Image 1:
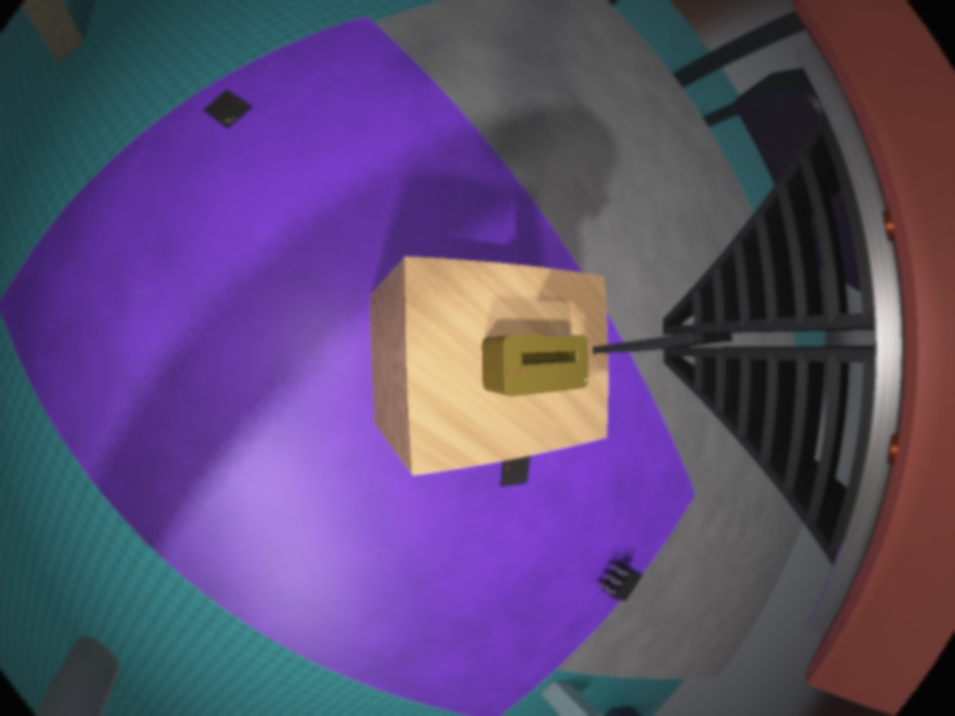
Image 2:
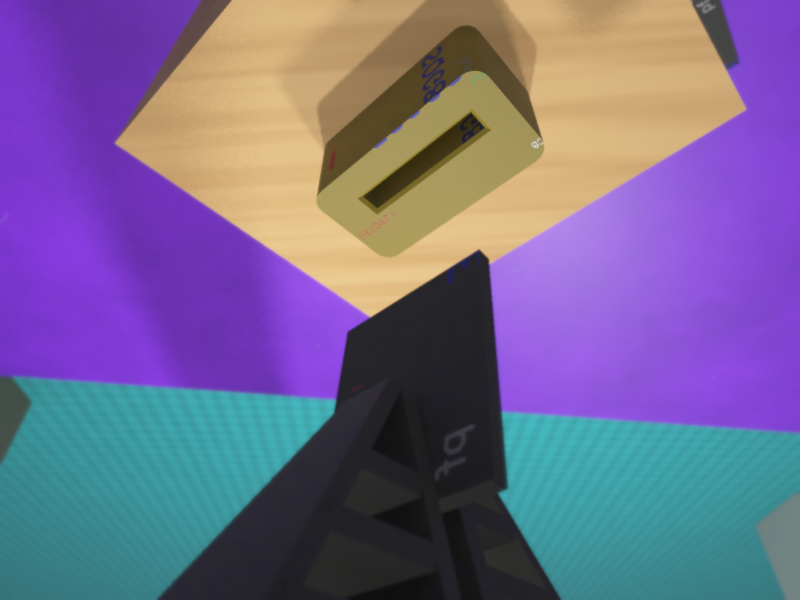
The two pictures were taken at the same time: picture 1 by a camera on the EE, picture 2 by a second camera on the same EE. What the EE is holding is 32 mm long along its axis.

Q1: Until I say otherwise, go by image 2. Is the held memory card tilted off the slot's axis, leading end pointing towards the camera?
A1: no

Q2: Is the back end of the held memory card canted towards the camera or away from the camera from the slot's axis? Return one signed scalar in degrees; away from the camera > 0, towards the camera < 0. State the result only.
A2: -4

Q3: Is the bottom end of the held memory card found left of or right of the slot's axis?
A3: left

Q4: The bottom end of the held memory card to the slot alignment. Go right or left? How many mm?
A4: right, 2 mm

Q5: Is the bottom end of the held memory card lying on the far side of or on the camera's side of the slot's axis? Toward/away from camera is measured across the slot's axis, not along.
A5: camera's side

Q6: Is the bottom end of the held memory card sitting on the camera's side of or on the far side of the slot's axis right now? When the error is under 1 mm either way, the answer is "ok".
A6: camera's side

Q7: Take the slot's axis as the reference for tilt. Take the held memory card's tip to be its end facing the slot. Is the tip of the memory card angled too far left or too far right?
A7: Too far right

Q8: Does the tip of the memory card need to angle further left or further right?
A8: Further left

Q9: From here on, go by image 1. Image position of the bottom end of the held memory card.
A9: (619,349)

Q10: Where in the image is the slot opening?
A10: (551,357)

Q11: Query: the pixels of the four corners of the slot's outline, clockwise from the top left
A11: (522,352), (577,350), (577,360), (523,364)

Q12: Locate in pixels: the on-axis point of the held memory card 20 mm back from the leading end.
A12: (674,342)

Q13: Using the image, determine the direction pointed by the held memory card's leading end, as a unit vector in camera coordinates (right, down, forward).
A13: [-0.39, 0.08, 0.92]

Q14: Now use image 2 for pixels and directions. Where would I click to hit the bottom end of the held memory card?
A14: (413,296)

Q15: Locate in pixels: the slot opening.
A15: (420,165)

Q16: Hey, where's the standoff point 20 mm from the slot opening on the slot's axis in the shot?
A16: (423,240)

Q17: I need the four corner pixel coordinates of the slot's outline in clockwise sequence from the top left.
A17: (362,198), (471,114), (485,129), (377,210)

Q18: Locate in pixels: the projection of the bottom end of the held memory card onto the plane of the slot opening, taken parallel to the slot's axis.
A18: (410,154)

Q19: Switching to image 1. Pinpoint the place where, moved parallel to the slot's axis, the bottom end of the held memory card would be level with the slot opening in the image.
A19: (551,349)

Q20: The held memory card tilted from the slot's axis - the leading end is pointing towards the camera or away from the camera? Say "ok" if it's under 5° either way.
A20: ok
